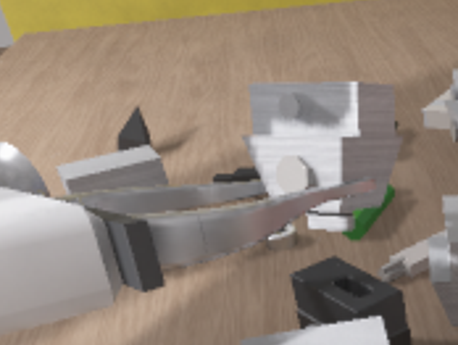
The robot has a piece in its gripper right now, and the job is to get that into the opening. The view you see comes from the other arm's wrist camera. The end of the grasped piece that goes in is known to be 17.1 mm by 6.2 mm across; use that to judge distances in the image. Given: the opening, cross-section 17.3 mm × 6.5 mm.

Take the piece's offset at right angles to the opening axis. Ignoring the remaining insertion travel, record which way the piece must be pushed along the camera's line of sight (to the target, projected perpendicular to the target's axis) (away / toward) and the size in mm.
Toward, 10 mm
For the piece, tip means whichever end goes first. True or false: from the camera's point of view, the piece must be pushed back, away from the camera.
False
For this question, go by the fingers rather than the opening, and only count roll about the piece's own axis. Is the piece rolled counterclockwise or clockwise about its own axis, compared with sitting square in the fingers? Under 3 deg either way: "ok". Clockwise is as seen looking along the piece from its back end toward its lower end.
Counterclockwise
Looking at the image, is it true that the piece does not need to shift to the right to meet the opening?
No
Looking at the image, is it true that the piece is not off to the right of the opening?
Yes
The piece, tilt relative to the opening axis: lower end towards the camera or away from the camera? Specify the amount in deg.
Towards, 16.6 deg
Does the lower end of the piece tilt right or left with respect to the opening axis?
Left
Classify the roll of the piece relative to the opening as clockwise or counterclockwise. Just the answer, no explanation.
Counterclockwise
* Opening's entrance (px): (352, 285)
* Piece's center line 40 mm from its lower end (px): (322, 104)
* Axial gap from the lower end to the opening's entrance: 17 mm
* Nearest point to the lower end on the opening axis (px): (344, 239)
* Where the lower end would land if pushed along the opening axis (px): (339, 274)
